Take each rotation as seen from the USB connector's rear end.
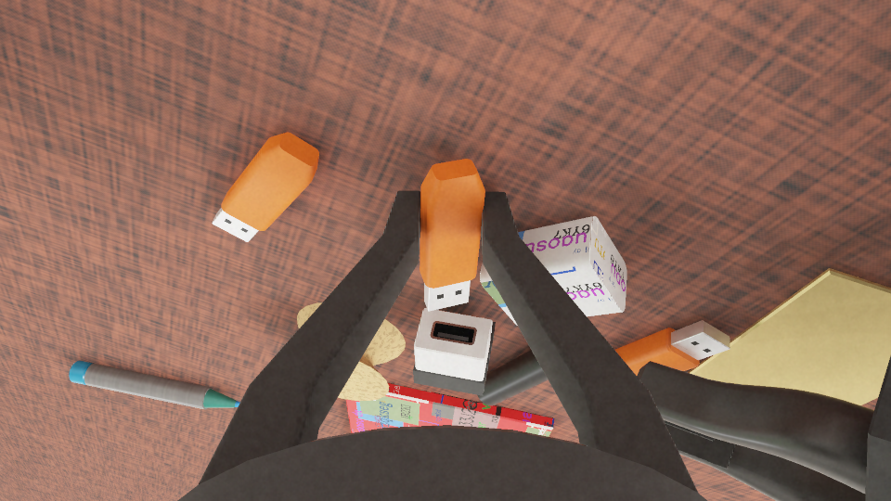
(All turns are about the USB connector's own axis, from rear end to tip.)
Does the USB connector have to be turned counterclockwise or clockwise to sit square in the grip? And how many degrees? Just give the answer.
Clockwise, 18.7°

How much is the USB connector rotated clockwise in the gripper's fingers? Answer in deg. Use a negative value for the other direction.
-18.7
